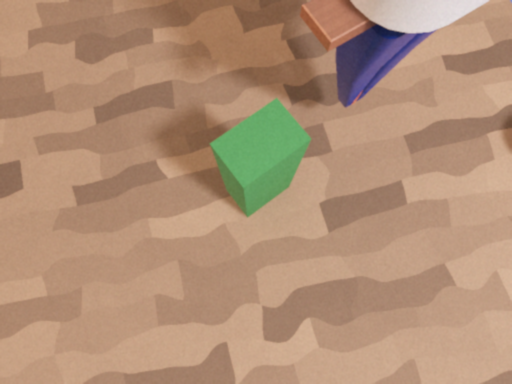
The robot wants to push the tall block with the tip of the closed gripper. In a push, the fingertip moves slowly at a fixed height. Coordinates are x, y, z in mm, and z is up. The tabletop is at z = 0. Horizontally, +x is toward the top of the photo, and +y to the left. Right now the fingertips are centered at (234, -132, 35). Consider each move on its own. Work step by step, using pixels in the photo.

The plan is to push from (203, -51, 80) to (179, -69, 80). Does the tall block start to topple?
Center of mass: (259, 170)
Path: (225, 109) to (258, 151)
The push is 80 mm up, and the edge of the base is 13 mm past the center of mass.
Tipping takes table friction over about 0.2, and most tables have more.
Answer: Yes

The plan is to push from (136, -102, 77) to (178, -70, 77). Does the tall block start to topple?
Center of mass: (259, 170)
Path: (326, 237) to (261, 155)
The push is 77 mm up, and the edge of the base is 13 mm past the center of mass.
Tipping takes table friction over about 0.2, and most tables have more.
Answer: Yes

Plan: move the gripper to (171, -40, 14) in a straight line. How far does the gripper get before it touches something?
Path of the gripper's tip: (349, 98) to (216, 194)
Height above the table: 35 mm to 14 mm
After 39 mm, a finger hits the tall block at (289, 114).
Answer: About 39 mm
